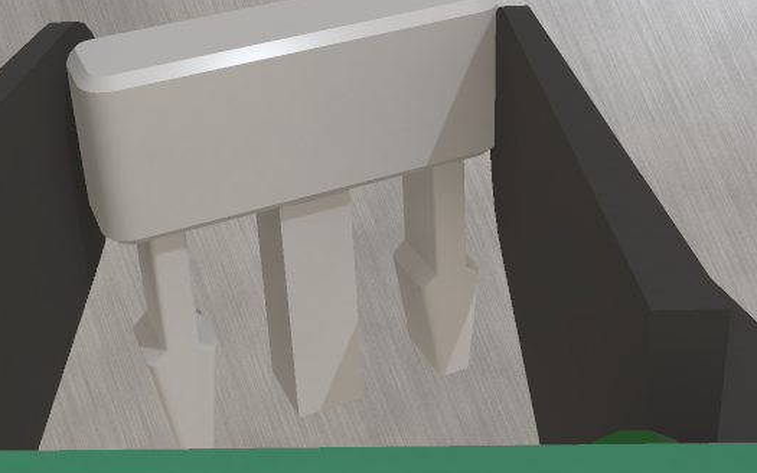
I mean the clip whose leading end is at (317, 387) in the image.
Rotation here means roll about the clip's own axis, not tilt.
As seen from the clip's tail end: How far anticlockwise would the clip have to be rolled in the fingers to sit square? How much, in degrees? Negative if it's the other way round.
-23
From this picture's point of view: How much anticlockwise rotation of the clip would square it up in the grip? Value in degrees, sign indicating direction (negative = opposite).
-23
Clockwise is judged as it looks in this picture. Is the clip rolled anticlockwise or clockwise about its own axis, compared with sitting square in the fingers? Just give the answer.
anticlockwise
